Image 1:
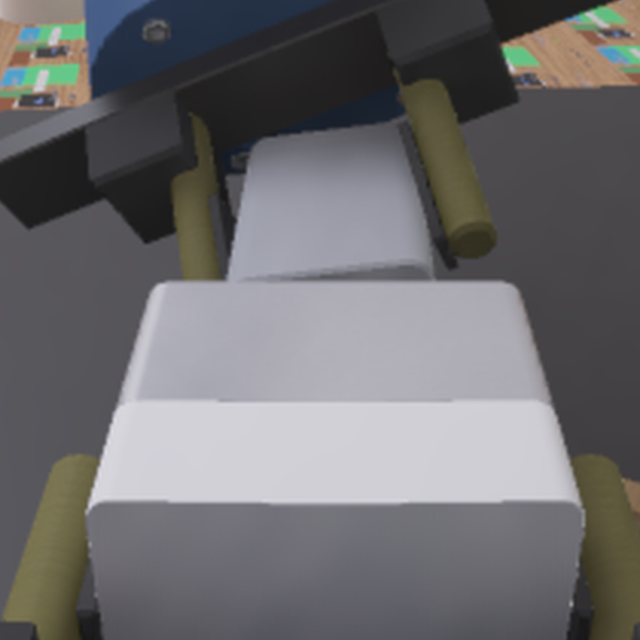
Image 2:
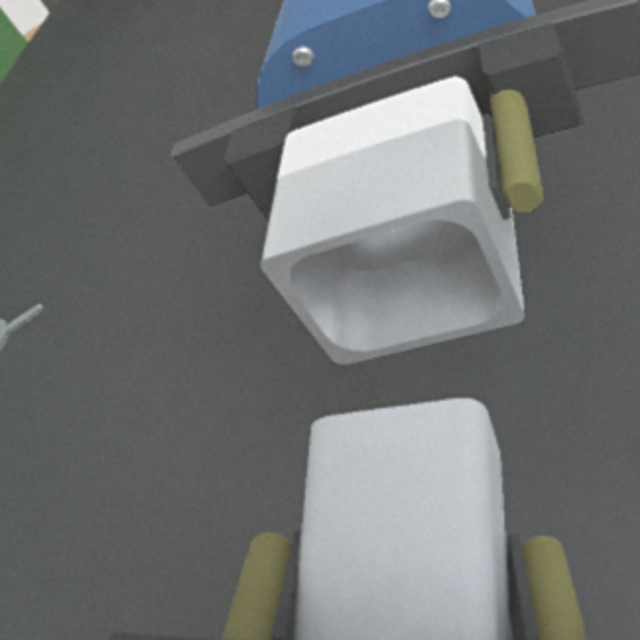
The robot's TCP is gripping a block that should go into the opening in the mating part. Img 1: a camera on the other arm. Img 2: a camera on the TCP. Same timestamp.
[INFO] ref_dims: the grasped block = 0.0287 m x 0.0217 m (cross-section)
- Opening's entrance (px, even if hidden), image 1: (335, 413)
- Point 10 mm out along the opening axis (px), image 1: (335, 367)

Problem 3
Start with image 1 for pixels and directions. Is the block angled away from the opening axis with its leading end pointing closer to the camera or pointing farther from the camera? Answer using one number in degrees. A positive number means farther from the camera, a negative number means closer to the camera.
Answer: 0

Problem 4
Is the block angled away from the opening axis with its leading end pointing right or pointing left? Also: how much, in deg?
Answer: 0°

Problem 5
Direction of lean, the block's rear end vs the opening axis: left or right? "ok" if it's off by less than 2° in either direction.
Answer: ok

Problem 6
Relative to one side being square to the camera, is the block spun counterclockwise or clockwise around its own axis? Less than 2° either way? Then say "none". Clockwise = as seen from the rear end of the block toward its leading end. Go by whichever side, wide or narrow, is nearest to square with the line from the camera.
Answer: Clockwise
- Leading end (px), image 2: (408, 441)
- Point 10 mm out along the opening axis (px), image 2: (395, 333)
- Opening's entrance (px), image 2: (396, 291)
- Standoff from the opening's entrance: 28.0 mm
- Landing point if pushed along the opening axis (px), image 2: (409, 313)

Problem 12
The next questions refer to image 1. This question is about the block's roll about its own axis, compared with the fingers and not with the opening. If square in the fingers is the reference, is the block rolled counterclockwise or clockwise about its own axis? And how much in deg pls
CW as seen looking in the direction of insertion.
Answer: 15° counterclockwise
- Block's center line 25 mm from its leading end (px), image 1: (336, 260)

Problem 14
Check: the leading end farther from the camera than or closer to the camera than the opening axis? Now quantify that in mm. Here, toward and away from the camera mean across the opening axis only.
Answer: 6.7 mm farther

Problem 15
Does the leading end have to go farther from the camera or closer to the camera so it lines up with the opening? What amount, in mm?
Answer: 6.7 mm closer
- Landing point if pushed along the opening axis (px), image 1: (336, 461)
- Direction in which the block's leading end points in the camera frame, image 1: [0.00, 0.40, -0.92]
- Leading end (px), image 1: (336, 341)
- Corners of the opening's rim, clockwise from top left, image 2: (273, 266), (463, 210), (512, 316), (342, 357)
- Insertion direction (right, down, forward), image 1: [0.00, 0.40, -0.92]

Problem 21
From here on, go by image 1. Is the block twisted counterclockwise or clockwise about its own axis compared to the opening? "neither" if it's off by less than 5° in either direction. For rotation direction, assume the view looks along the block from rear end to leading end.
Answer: Clockwise
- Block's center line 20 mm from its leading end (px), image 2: (406, 551)
